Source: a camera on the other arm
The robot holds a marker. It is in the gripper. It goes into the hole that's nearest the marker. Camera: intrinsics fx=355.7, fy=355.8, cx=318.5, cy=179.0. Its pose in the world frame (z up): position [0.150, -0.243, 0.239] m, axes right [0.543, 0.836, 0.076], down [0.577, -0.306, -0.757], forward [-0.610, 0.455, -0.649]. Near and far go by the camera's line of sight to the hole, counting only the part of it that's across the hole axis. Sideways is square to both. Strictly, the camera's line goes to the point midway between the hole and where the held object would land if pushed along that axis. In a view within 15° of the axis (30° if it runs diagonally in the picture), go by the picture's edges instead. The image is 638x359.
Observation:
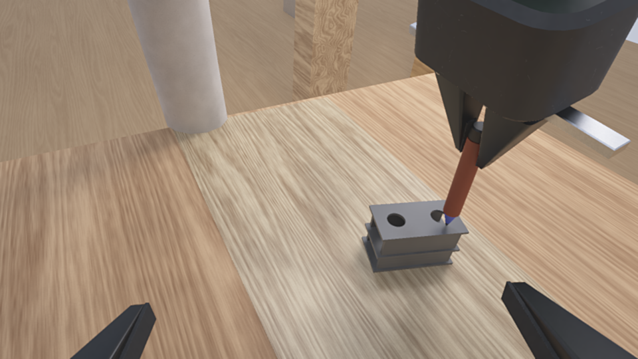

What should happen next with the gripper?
Tilt the marker's back end 3 degrees right and 4 degrees farther from the camera, pivoting on its bottom. Shift the marker 7.1 mm left and 6.6 mm farther from the camera. Then slide it straight in.
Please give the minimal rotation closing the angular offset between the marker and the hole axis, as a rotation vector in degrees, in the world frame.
[-5, 1, 0]
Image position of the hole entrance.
[439, 216]
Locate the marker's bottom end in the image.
[446, 225]
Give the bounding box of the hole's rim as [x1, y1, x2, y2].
[430, 209, 448, 223]
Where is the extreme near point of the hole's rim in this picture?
[437, 222]
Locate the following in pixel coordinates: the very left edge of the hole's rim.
[430, 212]
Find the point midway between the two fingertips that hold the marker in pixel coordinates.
[472, 156]
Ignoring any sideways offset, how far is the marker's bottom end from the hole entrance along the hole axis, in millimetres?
0.2 mm
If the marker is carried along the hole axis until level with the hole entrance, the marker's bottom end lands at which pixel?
[446, 225]
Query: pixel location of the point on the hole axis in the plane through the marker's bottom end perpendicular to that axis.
[439, 216]
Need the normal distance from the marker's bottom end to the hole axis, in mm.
9.7 mm
